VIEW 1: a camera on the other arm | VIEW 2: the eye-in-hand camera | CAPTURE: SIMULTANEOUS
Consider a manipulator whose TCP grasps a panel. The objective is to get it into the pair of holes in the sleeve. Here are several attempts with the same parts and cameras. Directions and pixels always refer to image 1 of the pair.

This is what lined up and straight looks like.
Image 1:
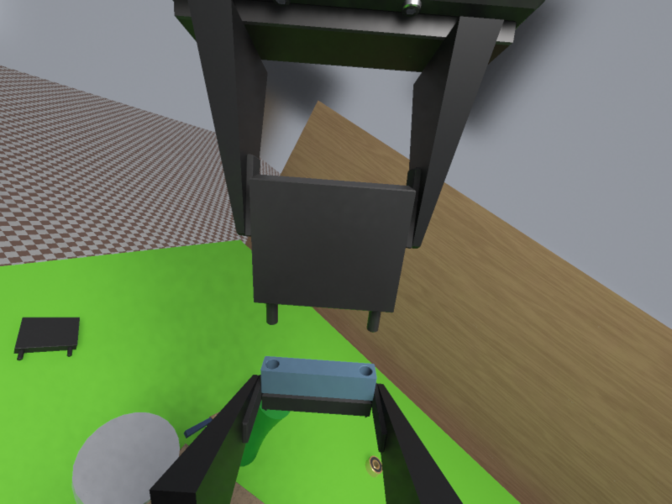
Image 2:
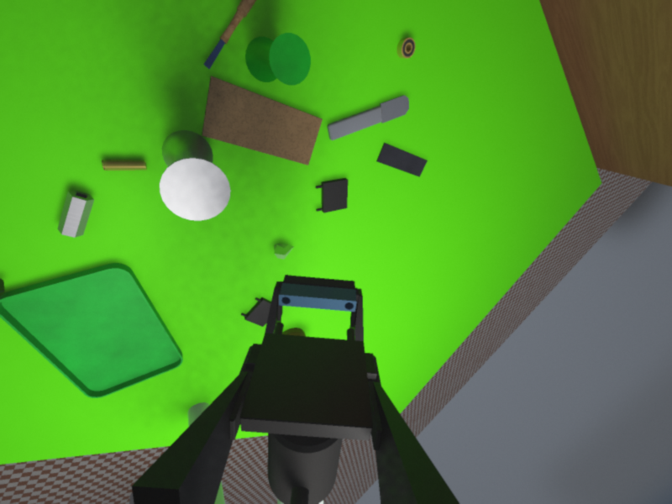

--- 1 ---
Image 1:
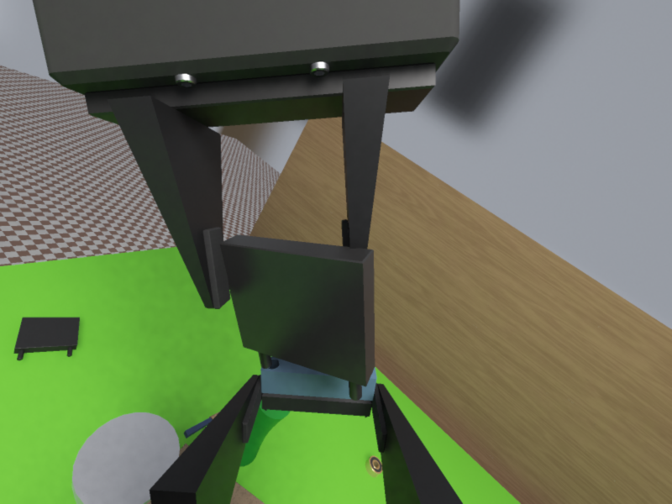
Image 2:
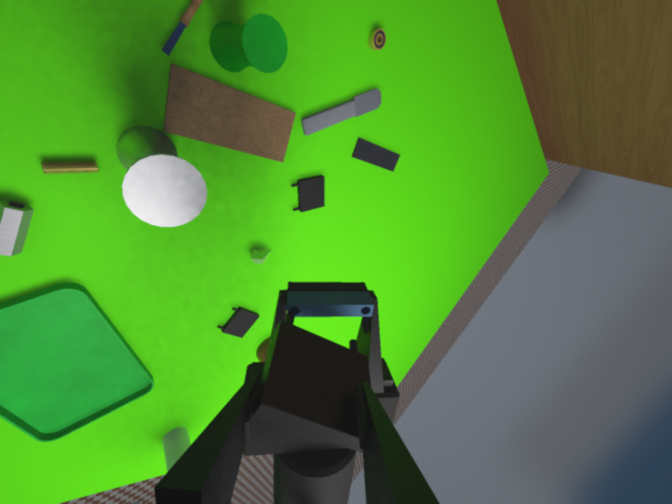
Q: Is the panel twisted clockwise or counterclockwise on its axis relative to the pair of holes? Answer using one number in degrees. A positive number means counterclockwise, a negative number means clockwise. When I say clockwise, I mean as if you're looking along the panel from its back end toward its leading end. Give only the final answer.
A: -24
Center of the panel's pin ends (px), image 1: (307, 379)
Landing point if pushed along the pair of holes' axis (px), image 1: (307, 385)
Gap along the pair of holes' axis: 2.8 mm
